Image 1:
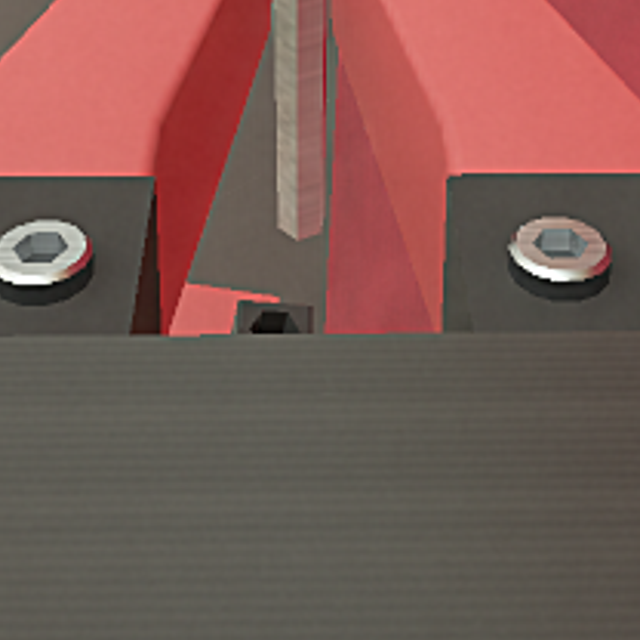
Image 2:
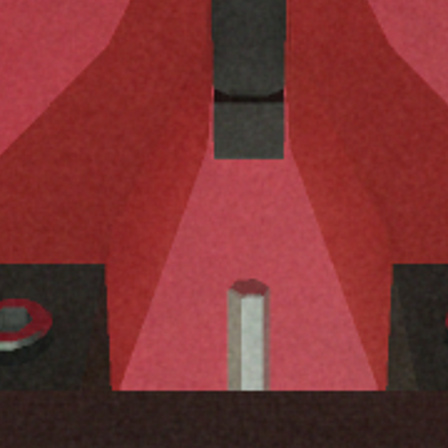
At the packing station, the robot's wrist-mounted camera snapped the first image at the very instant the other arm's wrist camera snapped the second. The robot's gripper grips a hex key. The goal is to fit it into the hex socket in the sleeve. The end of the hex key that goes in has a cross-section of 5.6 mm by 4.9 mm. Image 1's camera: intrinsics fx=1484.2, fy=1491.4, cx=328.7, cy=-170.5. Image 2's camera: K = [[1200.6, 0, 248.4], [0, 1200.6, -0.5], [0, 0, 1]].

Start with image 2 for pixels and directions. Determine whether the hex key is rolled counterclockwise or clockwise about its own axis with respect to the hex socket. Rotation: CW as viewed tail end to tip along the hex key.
Counterclockwise
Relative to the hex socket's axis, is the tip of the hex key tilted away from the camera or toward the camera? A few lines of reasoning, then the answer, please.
Tip at (248, 286)
10 mm back along its center line: (249, 356)
If it were straight, that would be at (248, 349)
The difference has a component of 7.7 px toward the camera
At about 4.86 px/mm, that's 7.7 / 4.86 = 1.6 mm
Its tail end leans asin(1.6 / 10) = 9° that way, so its tip points away from the camera
So: Away
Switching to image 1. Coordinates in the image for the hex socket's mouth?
(275, 330)
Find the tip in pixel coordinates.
(301, 222)
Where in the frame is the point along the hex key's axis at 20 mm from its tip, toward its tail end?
(301, 100)
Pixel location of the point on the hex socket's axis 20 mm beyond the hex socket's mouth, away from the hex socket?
(300, 228)
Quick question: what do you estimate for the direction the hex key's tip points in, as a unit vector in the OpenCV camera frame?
[-0.01, 0.80, 0.61]
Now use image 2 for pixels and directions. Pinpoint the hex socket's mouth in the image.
(248, 142)
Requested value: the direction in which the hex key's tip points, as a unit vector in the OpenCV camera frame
[0.00, -0.98, -0.22]
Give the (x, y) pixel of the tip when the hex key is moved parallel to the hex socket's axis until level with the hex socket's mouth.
(248, 143)
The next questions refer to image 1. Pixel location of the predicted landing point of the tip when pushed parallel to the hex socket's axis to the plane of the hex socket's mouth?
(274, 330)
